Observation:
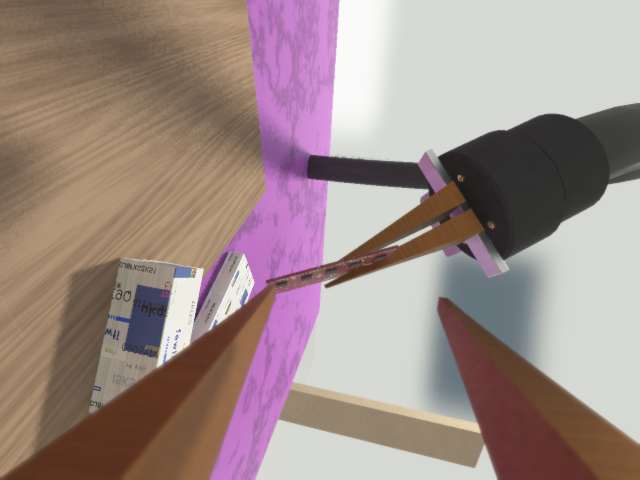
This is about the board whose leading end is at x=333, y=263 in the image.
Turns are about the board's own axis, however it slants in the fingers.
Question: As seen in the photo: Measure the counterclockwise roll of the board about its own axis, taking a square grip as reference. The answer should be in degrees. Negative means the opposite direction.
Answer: -11.1
